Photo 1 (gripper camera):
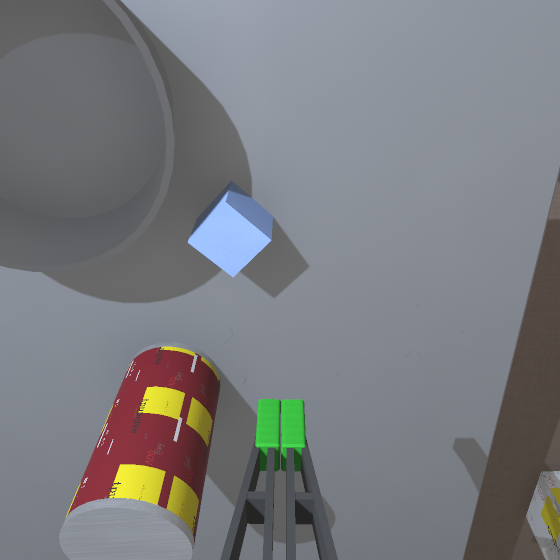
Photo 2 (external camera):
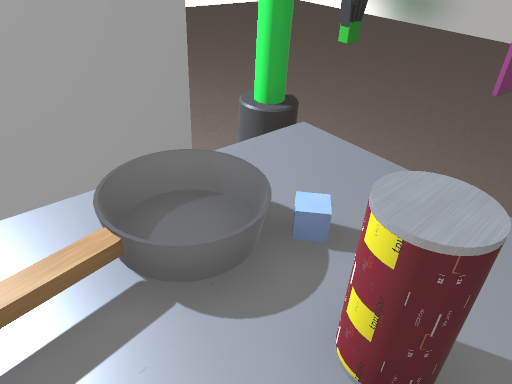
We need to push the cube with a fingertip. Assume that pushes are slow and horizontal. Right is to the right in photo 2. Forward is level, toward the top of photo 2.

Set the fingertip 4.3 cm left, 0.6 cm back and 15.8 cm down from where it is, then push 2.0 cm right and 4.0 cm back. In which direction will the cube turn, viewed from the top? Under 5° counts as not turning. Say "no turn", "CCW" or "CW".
CCW
